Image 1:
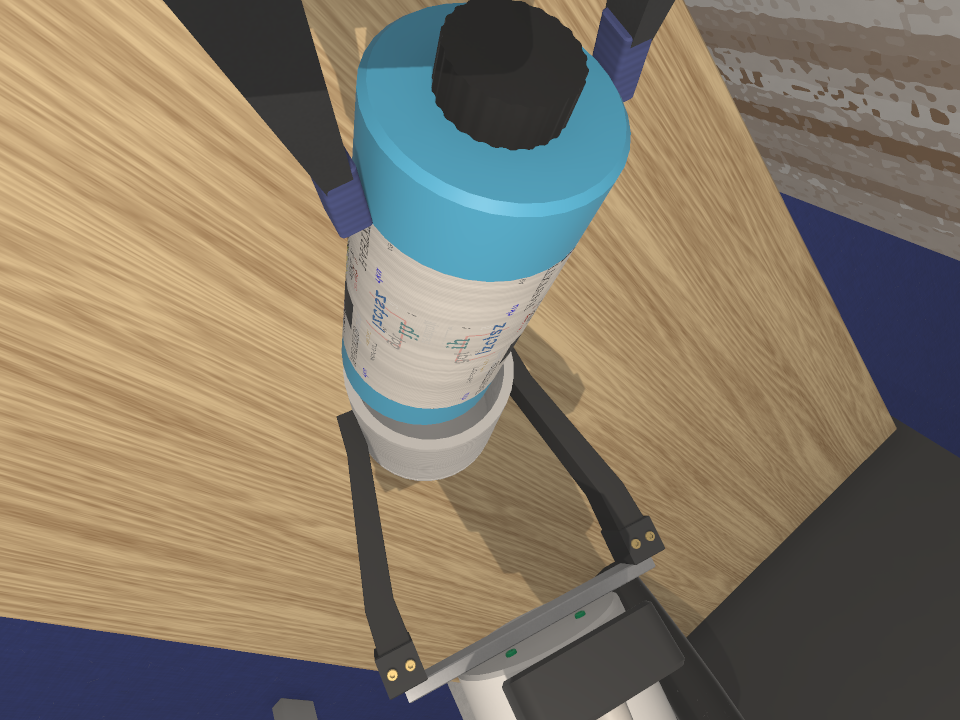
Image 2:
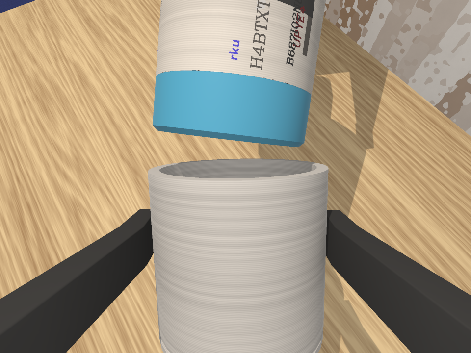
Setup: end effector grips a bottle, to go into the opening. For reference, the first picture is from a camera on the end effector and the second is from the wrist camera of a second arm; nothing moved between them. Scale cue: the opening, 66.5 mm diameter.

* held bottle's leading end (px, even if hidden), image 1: (419, 353)
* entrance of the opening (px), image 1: (429, 366)
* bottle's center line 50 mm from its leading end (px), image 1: (438, 293)
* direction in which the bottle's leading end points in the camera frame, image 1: [-0.22, 0.41, 0.88]
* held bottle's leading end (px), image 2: (228, 138)
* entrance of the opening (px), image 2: (238, 166)
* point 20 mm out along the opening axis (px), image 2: (237, 119)
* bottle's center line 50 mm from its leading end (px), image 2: (242, 17)
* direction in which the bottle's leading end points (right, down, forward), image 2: [-0.12, 0.98, 0.15]
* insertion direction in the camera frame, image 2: [0.02, 0.99, 0.16]
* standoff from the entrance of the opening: 1.20 cm
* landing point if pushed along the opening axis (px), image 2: (229, 165)
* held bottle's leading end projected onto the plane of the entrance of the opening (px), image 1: (419, 363)
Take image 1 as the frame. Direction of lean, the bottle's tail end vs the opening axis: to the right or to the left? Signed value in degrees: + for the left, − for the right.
-7
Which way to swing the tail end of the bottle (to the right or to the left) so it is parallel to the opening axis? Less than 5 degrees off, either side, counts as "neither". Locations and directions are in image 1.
left
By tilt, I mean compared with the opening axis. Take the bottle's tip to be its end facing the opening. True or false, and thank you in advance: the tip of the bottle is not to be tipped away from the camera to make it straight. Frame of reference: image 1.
False
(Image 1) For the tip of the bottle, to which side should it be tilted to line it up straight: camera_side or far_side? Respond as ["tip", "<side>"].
["tip", "far_side"]
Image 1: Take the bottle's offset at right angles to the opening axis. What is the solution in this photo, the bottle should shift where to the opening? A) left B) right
B
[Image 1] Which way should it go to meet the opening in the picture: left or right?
Right
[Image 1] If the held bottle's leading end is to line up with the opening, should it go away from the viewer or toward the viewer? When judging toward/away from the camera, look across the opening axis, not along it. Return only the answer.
toward
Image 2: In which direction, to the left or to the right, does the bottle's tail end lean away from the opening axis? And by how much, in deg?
right, 8 degrees
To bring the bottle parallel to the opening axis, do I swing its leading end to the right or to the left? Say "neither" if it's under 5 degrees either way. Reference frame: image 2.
right
